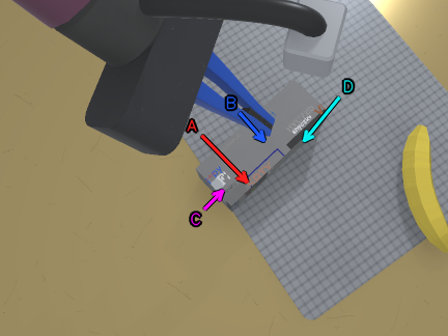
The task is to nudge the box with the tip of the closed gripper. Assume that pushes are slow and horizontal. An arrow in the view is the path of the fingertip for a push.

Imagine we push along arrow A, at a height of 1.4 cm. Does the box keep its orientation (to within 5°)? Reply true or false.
false
